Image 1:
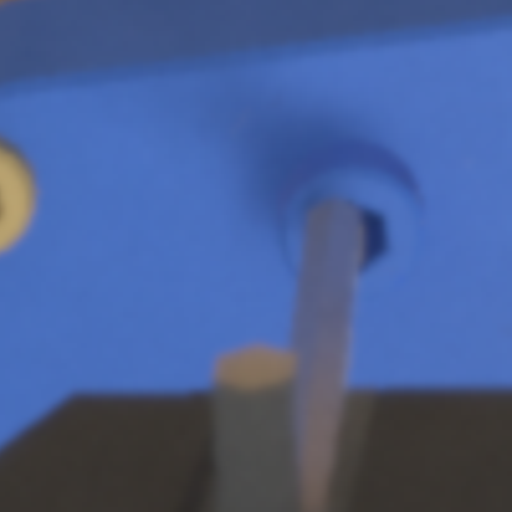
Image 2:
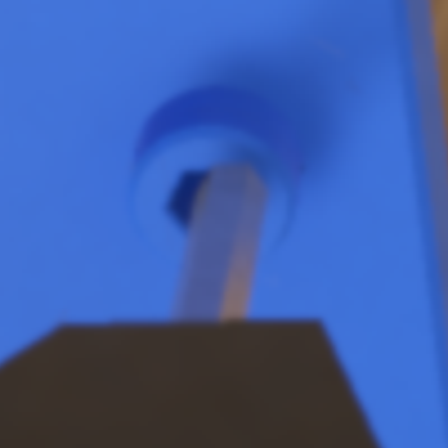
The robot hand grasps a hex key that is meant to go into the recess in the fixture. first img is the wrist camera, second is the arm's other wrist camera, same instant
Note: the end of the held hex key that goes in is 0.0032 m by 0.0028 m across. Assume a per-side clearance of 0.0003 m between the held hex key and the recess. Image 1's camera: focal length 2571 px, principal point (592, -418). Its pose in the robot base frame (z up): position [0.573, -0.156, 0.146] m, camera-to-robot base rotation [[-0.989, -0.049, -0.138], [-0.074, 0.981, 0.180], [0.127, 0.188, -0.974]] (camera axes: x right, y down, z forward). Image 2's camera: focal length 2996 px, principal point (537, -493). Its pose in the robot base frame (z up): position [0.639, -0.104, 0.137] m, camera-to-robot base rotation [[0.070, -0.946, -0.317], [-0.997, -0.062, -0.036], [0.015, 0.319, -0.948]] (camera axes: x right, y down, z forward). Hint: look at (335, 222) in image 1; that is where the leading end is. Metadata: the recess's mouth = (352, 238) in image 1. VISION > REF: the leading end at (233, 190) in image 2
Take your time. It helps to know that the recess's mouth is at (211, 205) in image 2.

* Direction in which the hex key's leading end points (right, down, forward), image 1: [-0.04, -0.20, 0.98]
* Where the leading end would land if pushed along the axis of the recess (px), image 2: (233, 187)
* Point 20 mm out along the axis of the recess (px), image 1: (368, 430)
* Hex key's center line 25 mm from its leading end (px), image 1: (304, 477)

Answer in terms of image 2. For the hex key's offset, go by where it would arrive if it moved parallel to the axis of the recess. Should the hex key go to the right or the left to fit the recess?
It should go to the left.

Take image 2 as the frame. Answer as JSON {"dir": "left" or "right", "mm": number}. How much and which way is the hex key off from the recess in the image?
{"dir": "right", "mm": 0.9}
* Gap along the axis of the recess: 0.3 mm
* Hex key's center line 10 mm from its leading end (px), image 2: (211, 300)

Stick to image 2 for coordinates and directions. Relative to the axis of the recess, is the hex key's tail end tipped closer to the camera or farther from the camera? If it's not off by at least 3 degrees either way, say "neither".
Closer
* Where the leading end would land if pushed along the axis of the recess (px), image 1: (335, 220)

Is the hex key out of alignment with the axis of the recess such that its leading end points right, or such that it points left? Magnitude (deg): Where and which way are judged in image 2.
Right, 1 degree

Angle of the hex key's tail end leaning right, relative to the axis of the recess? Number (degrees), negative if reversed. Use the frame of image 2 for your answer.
-1

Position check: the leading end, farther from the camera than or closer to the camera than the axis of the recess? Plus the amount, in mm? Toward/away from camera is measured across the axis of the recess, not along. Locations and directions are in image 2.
Closer, 1.1 mm

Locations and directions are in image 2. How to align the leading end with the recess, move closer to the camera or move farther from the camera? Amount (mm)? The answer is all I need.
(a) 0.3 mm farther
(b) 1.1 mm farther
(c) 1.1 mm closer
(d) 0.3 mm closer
b

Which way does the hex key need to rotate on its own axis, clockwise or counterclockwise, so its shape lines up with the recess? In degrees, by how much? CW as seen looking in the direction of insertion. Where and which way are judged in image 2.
Counterclockwise, 4 degrees

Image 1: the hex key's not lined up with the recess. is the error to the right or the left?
to the left

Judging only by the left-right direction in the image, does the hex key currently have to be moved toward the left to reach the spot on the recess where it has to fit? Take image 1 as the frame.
No
